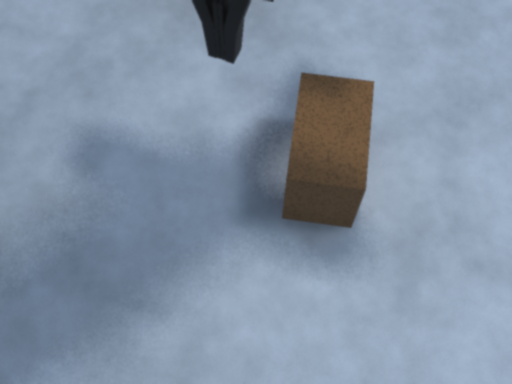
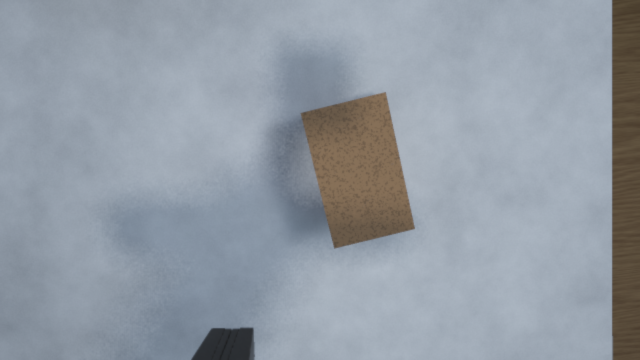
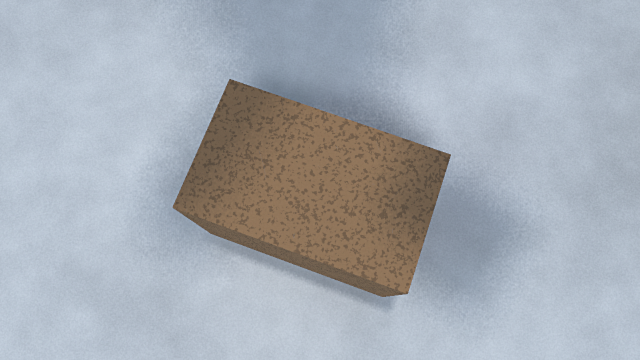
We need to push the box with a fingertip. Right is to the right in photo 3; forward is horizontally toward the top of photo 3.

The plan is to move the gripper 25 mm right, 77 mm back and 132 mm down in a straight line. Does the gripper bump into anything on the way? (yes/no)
yes
